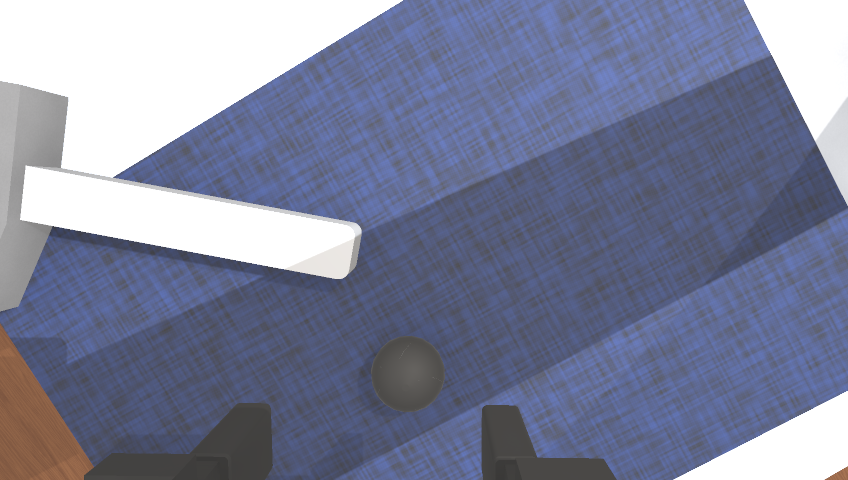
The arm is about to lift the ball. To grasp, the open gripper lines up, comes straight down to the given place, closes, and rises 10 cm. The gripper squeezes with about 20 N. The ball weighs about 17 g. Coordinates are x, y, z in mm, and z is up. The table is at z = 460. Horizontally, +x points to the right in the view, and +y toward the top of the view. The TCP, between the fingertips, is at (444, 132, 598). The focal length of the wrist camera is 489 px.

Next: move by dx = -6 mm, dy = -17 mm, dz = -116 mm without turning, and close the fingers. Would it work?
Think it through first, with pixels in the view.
Open fingertips: (338, 356) and (448, 356)
Their height above the table: 22 mm
Way in: clear.
The fingers overlap it by 16 mm from their tips.
Width at the pads: 36 mm
Once gripped, the pads press on it about 15° from head-on.
Weight: about 17 g
Center of mass: (408, 373), 10 mm horizontally from the middle of where it's gripped
The pads can hold that.
Answer: Yes

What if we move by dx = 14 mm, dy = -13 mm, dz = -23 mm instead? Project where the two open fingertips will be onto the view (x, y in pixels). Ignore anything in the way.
(342, 440) and (519, 442)

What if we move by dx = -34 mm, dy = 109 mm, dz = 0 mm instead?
(123, 15) and (347, 13)

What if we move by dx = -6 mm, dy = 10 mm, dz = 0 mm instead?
(249, 398) and (459, 400)
